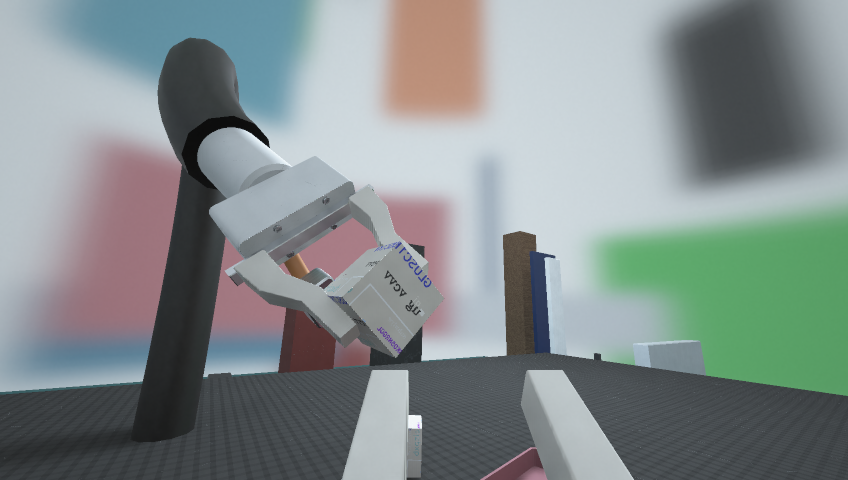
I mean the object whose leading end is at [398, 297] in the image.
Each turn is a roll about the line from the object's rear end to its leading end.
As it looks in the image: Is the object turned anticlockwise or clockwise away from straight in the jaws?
Anticlockwise
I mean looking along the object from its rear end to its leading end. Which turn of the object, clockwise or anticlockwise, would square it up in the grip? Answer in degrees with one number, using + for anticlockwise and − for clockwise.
5
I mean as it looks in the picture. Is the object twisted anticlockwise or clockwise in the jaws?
Anticlockwise
